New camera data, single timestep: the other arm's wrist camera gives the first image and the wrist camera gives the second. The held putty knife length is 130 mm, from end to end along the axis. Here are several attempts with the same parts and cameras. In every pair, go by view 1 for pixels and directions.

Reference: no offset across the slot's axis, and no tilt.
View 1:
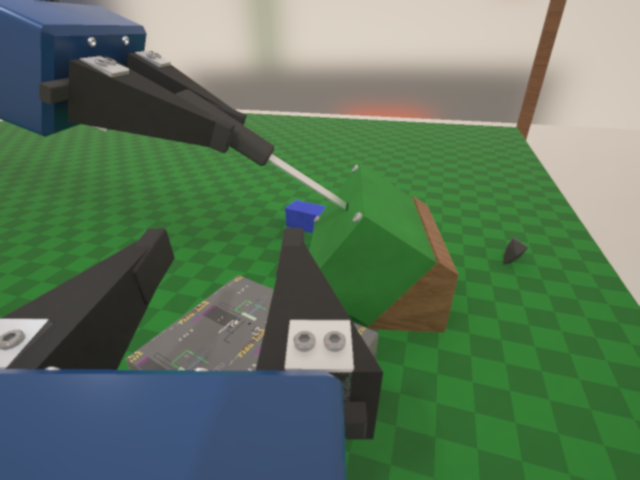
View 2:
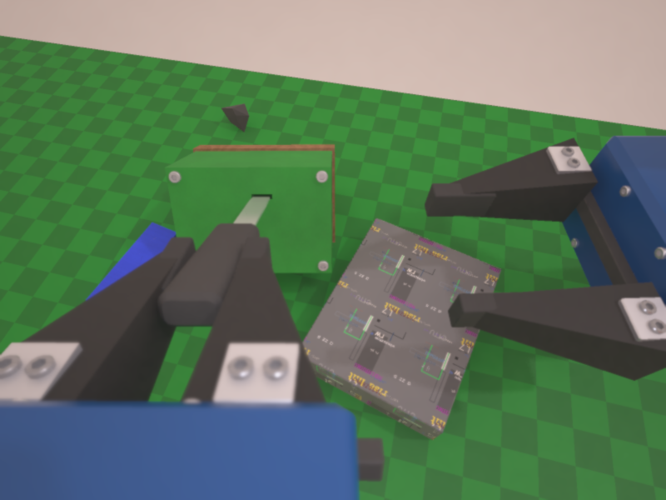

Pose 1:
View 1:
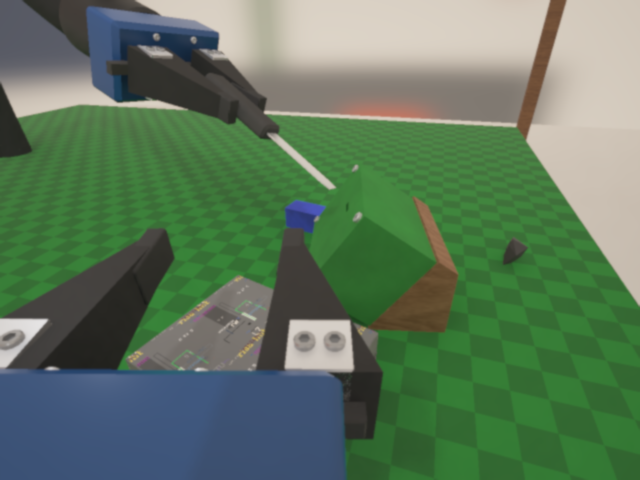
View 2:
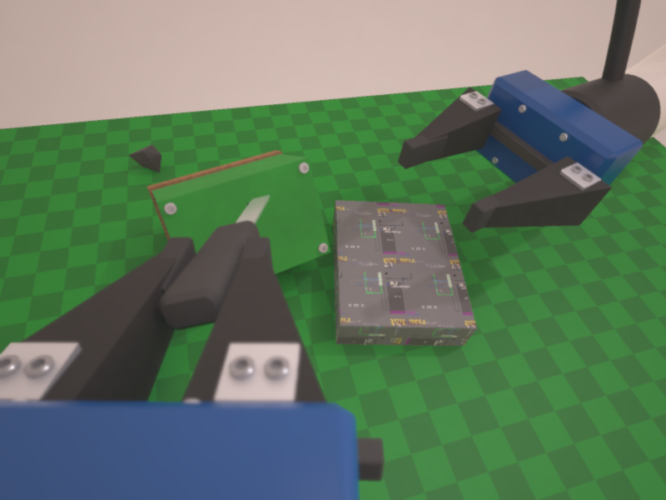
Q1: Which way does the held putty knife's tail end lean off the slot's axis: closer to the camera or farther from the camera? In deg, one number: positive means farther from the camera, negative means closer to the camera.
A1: 26
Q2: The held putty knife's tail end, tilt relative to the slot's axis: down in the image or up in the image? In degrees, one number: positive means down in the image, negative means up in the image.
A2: -9
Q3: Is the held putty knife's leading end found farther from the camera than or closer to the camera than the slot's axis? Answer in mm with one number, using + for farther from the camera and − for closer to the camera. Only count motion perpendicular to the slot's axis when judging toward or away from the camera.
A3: -2
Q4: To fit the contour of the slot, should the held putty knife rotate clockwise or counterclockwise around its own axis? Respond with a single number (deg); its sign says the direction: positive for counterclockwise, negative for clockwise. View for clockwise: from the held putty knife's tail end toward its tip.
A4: -2
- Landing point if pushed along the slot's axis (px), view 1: (351, 201)
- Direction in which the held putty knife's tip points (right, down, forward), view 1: [0.71, 0.67, -0.19]

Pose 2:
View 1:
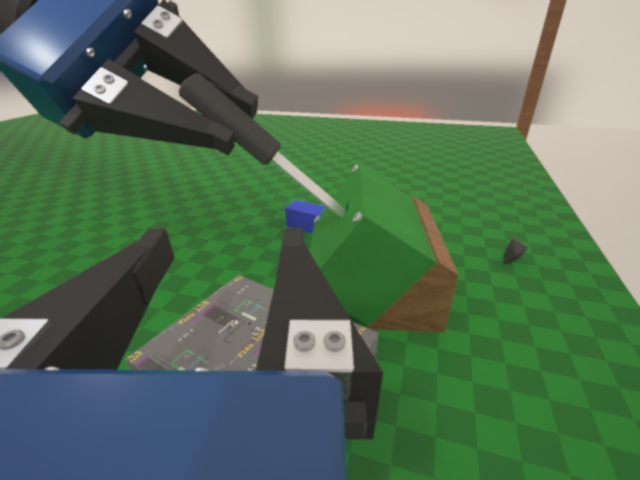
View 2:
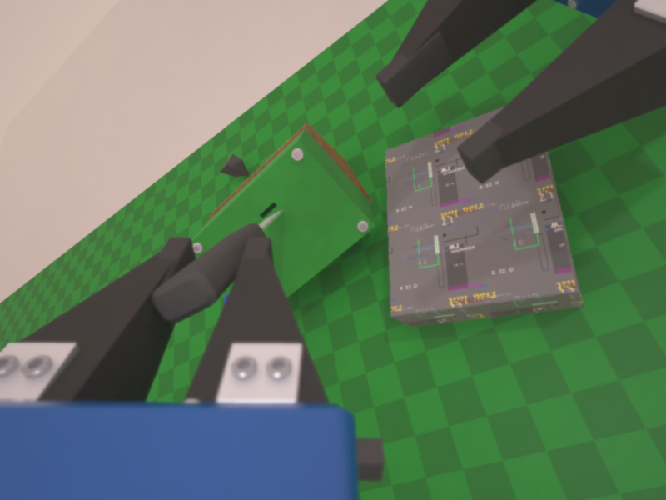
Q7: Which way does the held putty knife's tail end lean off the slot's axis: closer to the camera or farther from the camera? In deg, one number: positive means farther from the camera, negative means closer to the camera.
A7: -3
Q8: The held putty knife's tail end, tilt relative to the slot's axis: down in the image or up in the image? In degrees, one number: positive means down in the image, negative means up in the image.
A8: -7
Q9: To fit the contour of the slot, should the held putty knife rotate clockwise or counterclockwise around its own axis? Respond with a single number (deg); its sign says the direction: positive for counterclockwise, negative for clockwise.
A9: 13
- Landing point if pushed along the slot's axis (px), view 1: (343, 213)
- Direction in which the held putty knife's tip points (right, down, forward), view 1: [0.75, 0.59, 0.30]

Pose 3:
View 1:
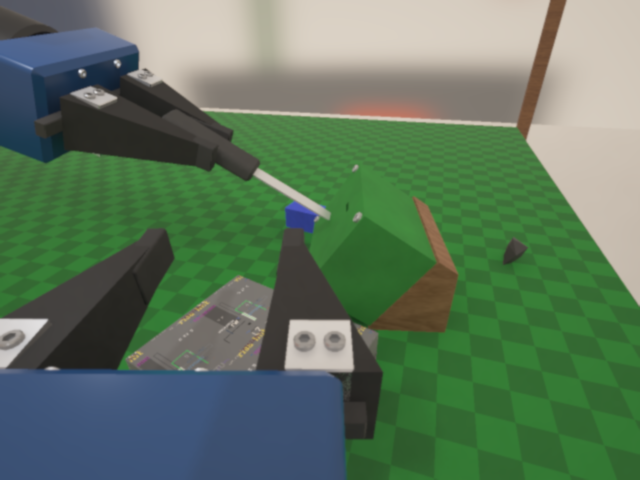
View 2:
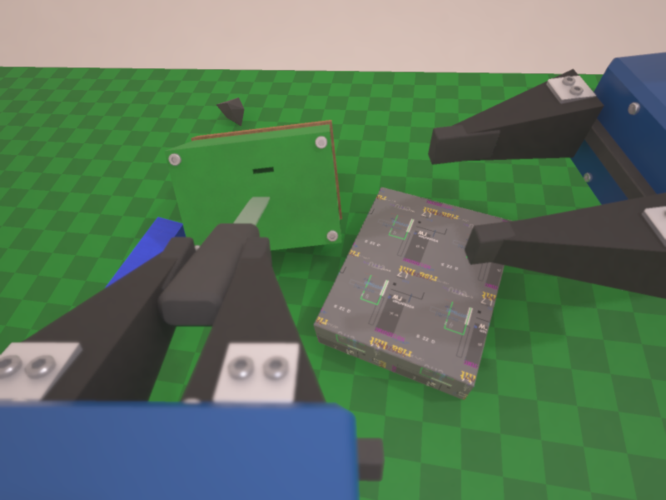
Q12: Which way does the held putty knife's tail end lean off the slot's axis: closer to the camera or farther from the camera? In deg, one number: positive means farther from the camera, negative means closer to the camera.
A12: 2
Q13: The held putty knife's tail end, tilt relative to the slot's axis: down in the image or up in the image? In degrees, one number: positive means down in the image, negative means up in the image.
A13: 1
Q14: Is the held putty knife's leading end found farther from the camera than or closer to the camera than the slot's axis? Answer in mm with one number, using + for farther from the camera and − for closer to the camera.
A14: 9
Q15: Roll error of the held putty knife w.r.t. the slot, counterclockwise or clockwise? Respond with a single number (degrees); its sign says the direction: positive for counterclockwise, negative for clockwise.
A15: -6
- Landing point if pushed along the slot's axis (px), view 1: (335, 220)
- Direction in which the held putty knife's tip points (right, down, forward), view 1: [0.85, 0.49, 0.21]

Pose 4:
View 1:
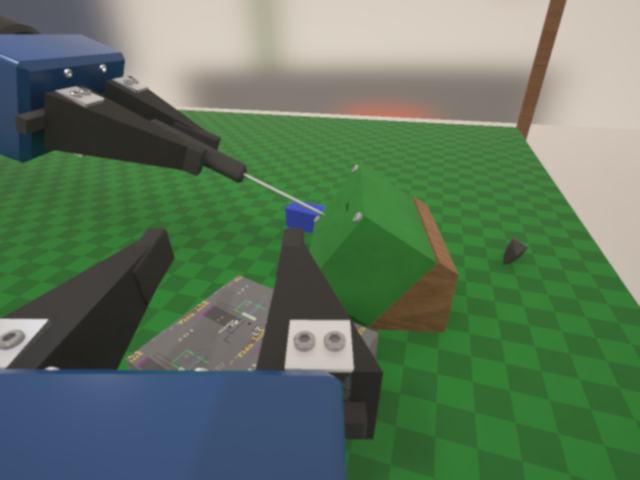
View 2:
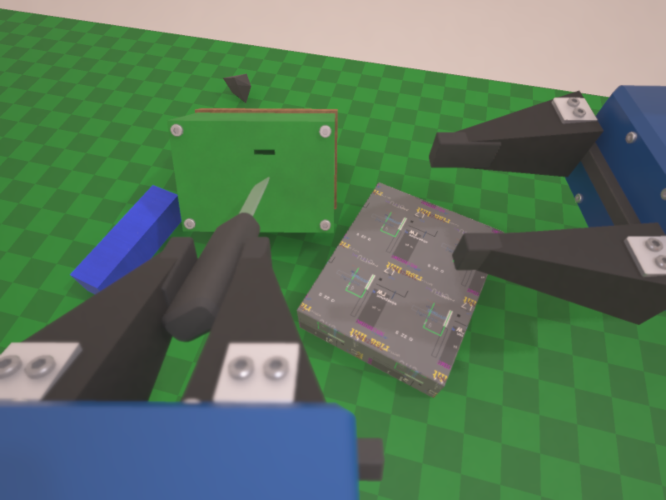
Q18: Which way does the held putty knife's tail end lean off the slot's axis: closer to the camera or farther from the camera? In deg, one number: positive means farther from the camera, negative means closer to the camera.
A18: 3
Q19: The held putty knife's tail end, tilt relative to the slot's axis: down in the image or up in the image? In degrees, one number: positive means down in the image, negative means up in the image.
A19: 6
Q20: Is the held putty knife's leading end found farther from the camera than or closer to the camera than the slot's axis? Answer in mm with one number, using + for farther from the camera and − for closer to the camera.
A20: 6
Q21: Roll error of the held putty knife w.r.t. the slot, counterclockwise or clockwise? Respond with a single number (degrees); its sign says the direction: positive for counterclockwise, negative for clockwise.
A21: 32
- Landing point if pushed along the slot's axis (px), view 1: (334, 222)
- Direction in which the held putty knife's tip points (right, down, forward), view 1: [0.89, 0.43, 0.18]
